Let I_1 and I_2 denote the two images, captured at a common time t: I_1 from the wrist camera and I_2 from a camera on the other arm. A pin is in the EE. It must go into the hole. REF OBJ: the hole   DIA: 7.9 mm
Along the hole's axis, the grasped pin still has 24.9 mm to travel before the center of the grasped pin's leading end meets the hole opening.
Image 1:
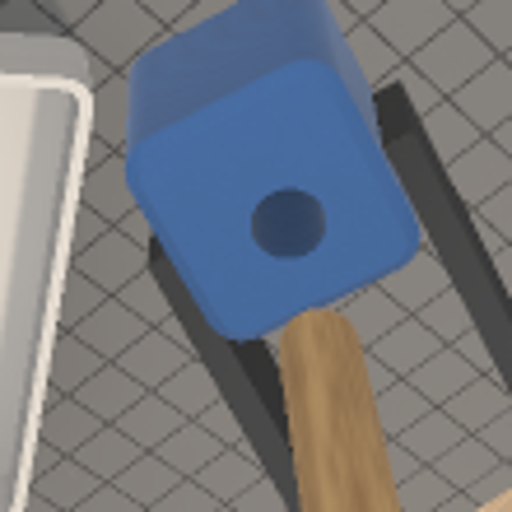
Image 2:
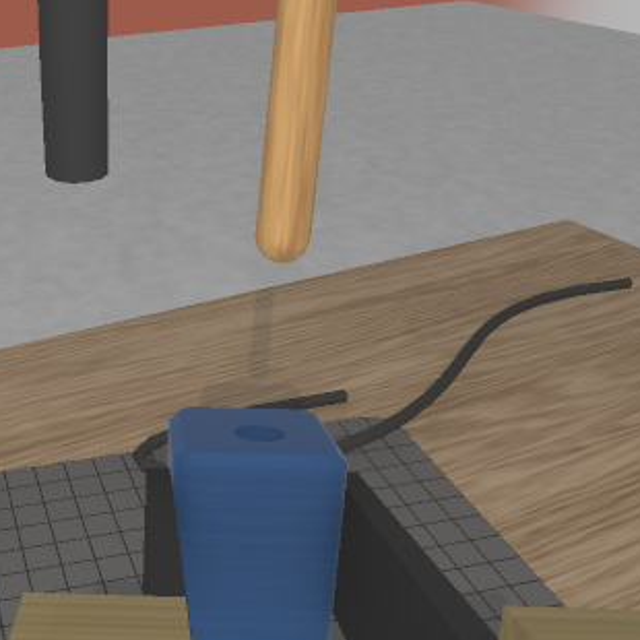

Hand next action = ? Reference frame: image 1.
Tilt the pin's rear end 4 degrees away from the camera, pivoting on its tip. Shift the pin 1 mm left and 1 mm towards the camera. Then guide it straight in.
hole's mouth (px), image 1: (288, 224)
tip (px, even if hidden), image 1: (316, 334)
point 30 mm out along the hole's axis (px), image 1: (305, 356)
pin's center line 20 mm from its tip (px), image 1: (334, 425)
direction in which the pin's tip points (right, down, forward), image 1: [0.02, -0.44, 0.90]
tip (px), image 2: (280, 262)
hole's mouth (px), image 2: (259, 433)
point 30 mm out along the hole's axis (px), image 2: (274, 224)
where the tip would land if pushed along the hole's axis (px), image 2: (267, 435)
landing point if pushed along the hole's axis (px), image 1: (301, 227)
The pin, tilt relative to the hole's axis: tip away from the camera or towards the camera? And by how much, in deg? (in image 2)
towards, 3 degrees
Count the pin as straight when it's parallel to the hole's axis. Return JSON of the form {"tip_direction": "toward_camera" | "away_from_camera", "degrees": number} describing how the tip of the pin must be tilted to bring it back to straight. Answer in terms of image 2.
{"tip_direction": "away_from_camera", "degrees": 3}
